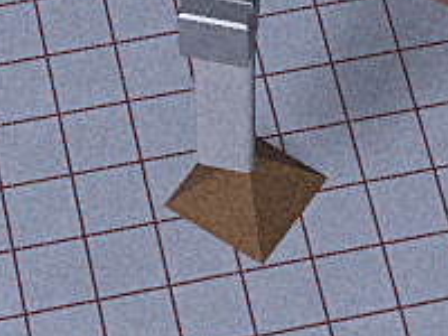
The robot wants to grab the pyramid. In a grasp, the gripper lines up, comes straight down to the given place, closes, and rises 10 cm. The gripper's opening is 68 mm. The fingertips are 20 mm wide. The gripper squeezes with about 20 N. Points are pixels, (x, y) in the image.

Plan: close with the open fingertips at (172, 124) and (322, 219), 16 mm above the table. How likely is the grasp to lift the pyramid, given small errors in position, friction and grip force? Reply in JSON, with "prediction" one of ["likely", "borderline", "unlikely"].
{"prediction": "borderline"}
